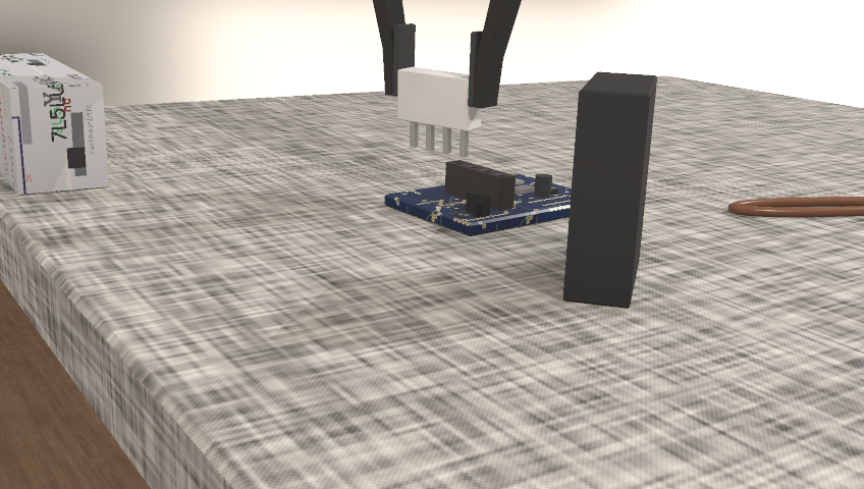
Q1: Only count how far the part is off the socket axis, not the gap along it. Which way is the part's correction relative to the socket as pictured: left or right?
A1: Right
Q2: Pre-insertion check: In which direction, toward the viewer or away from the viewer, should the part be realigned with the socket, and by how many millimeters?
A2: Toward the viewer, 20.0 mm
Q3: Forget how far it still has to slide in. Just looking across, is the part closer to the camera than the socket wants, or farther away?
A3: farther away
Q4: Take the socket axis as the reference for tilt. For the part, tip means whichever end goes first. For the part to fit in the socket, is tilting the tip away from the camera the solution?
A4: No
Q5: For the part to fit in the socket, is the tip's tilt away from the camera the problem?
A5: Yes
